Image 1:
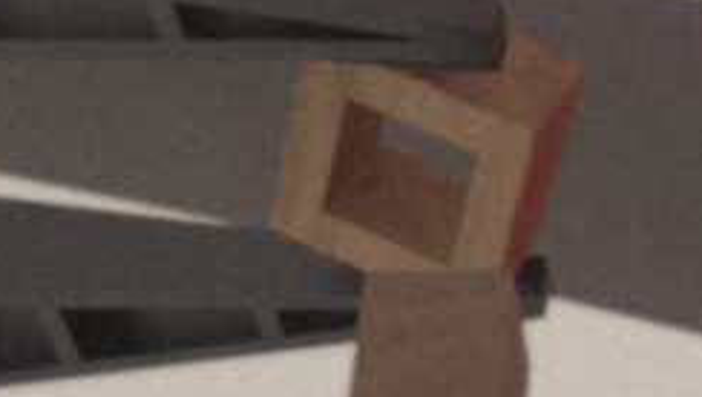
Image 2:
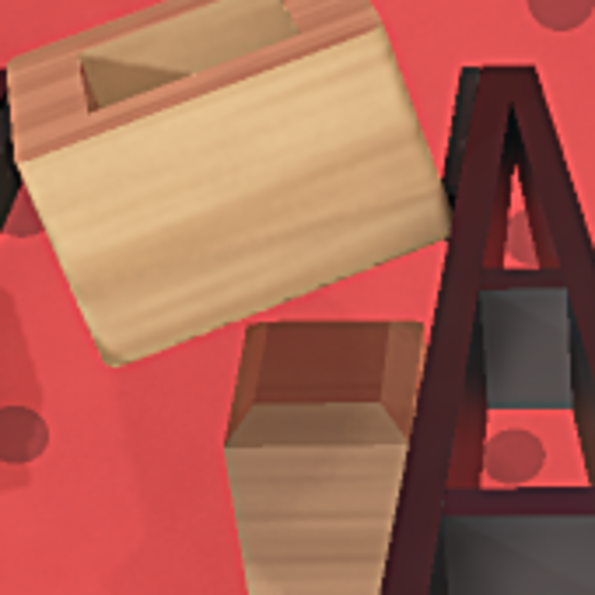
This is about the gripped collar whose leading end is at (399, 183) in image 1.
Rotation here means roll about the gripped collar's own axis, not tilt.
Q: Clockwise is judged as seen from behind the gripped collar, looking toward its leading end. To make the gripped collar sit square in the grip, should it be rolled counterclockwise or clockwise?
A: clockwise
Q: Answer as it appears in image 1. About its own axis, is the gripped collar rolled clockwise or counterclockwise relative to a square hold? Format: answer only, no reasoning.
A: clockwise
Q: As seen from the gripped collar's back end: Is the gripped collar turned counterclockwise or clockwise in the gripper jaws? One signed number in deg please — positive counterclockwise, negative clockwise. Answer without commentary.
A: 16
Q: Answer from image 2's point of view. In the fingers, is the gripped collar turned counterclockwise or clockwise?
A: counterclockwise
